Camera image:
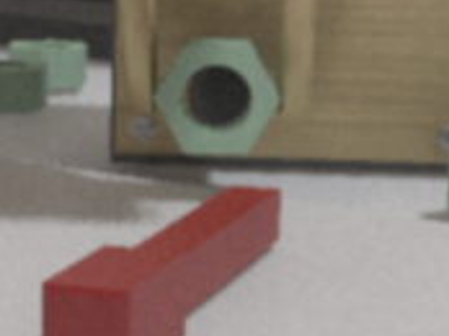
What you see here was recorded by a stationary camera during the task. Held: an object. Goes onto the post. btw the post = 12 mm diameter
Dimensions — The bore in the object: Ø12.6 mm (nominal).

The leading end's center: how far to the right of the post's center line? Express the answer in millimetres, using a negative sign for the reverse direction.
0.1
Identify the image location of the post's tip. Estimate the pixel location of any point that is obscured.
(218, 95)
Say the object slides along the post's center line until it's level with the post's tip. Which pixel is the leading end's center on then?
(218, 86)
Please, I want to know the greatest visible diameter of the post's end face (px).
62 px
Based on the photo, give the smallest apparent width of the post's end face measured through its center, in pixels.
61 px
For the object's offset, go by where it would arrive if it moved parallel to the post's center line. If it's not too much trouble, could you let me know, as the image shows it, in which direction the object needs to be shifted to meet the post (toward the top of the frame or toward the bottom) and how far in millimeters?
Toward the bottom of the frame, 1.8 mm
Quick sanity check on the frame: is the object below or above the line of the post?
Above
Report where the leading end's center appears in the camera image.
(216, 92)
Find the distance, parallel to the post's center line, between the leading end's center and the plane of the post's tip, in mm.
Hard to tell when looking along the axis: roughly 1 to 38 mm. A side view would help.
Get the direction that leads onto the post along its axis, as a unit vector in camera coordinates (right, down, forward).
[0.08, -0.20, 0.98]
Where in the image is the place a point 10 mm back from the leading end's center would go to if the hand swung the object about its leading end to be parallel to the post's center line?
(214, 99)
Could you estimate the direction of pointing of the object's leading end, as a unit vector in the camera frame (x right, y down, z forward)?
[0.04, -0.19, 0.98]
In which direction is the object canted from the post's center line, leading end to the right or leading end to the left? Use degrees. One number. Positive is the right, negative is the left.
-2
